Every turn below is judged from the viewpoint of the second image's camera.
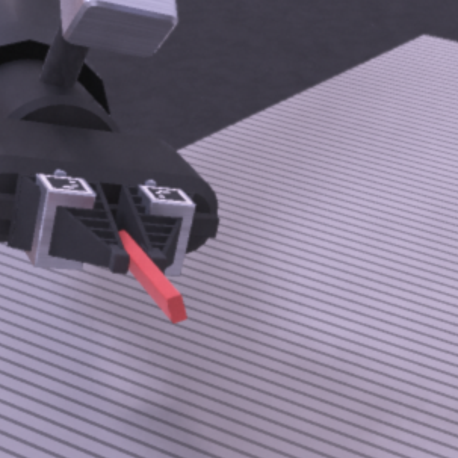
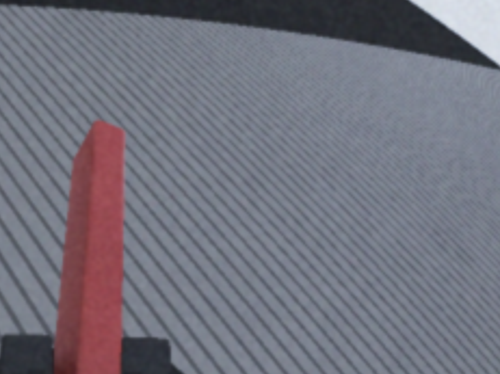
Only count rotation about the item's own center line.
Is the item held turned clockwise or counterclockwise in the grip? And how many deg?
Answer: Clockwise, 23.1 degrees
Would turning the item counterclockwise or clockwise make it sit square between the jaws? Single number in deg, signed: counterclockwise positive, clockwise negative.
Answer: +23.1
